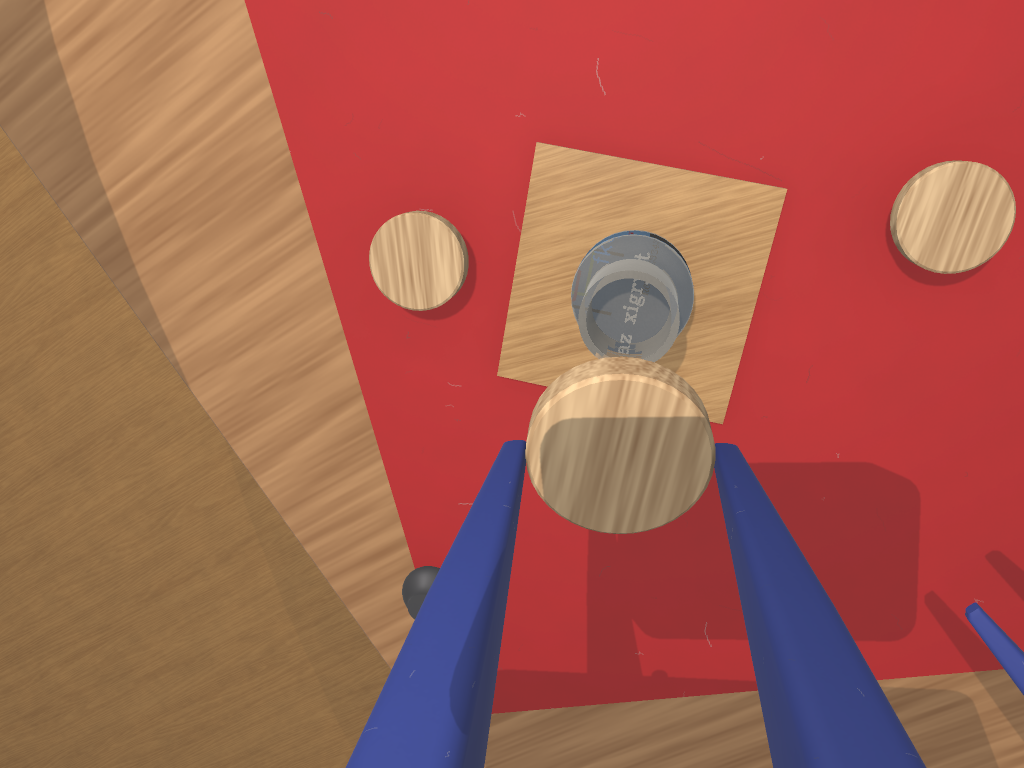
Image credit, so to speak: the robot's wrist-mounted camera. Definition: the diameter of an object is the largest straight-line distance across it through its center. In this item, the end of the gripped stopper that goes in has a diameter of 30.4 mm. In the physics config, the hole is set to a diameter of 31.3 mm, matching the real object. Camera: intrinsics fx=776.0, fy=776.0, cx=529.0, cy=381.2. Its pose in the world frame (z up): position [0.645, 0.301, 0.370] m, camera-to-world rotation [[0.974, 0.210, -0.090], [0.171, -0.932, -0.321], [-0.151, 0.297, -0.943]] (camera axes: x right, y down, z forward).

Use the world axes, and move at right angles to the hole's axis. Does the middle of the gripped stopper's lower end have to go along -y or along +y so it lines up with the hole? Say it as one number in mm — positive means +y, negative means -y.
0
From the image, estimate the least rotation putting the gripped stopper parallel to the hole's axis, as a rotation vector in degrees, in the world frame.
[-9, -5, 0]
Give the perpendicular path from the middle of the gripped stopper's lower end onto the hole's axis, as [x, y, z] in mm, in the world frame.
[0.0, 0.1, 0.0]
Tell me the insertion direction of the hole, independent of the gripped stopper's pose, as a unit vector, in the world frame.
[0.00, 0.00, -1.00]
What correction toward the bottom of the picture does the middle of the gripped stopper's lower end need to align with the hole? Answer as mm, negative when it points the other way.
0
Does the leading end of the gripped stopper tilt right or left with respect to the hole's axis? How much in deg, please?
Left, 3.8°
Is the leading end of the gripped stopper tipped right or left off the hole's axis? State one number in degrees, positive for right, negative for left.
-3.8
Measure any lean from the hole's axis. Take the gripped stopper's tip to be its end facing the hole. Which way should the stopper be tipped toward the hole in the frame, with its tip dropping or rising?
dropping
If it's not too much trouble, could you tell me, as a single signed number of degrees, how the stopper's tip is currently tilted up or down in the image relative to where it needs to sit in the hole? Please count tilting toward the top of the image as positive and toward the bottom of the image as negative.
+9.5°
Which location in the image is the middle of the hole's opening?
(628, 320)
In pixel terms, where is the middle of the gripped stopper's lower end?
(617, 400)
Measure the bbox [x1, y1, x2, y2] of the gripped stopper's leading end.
[568, 357, 666, 442]
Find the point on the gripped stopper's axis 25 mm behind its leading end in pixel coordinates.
(619, 452)
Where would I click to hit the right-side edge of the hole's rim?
(671, 322)
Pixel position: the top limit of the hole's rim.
(630, 278)
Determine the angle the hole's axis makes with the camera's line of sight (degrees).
12.9°
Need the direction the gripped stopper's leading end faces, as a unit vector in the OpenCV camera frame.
[0.08, -0.45, 0.89]
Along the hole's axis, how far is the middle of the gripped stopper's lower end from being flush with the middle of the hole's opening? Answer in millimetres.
Unclear when looking along the axis: roughly 66 to 96 mm. A side view would help.
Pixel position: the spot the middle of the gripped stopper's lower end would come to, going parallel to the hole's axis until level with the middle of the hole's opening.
(628, 320)
